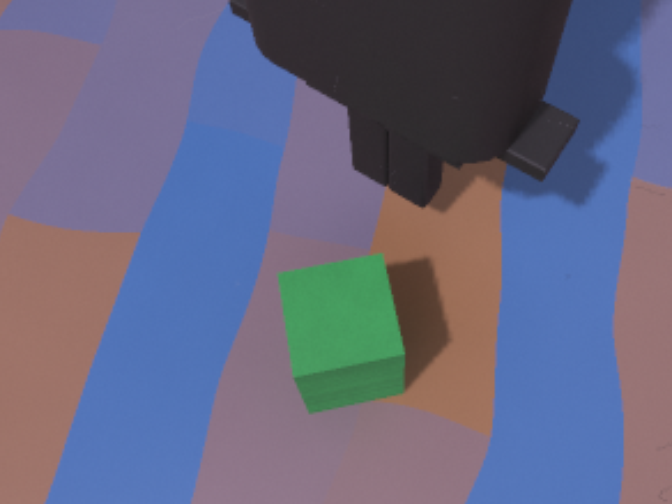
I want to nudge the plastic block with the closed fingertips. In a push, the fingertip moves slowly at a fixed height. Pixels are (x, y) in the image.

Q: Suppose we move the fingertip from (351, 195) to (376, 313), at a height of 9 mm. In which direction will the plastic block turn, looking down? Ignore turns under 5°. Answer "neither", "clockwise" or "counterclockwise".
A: clockwise
